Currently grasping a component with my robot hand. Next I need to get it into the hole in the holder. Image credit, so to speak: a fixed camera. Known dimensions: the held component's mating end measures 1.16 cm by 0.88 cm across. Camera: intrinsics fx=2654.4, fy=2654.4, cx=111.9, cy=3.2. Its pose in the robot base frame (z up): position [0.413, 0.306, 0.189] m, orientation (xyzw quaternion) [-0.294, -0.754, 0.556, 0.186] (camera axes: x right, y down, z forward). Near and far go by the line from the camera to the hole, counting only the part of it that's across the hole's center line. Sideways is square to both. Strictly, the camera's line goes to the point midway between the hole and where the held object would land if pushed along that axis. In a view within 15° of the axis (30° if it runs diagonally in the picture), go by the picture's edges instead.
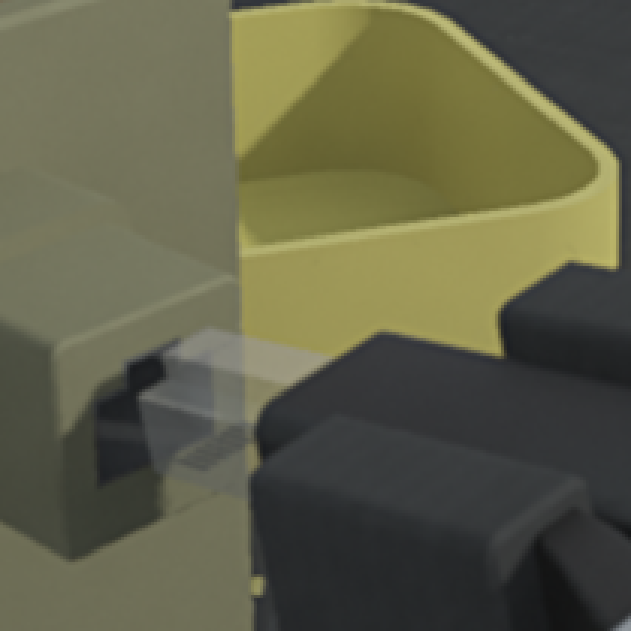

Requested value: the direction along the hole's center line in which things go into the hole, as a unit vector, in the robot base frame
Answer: [0.00, -1.00, 0.00]
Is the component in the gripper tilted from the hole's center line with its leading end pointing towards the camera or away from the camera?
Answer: Away
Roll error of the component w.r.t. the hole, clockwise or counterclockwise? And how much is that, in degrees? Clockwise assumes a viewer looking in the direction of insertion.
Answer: Counterclockwise, 6 deg
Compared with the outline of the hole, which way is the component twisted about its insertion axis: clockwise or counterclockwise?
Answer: It's twisted counterclockwise.
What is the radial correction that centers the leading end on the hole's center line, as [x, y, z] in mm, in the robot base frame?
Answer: [0.1, 0.0, -3.2]
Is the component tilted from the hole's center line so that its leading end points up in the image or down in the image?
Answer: Down
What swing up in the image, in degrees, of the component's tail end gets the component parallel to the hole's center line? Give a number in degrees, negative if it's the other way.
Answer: -7
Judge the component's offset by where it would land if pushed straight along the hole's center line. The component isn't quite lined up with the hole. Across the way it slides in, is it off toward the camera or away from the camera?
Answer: toward
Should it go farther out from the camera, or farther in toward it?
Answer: Farther out from the camera, 1.9 mm.
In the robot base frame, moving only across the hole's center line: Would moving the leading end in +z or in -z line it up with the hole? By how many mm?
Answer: -z, 3.2 mm
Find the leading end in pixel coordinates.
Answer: (196, 402)
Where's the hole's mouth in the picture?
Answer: (154, 418)
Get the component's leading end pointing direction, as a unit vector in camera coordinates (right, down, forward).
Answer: [-0.66, -0.07, 0.74]
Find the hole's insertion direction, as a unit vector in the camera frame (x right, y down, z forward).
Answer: [-0.65, -0.21, 0.73]
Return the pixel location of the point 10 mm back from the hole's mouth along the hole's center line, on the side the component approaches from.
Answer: (239, 459)
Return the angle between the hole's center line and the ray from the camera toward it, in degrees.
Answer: 47 deg
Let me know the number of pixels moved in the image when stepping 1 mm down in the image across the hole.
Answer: 12.4
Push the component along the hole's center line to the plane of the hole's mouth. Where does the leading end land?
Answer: (153, 382)
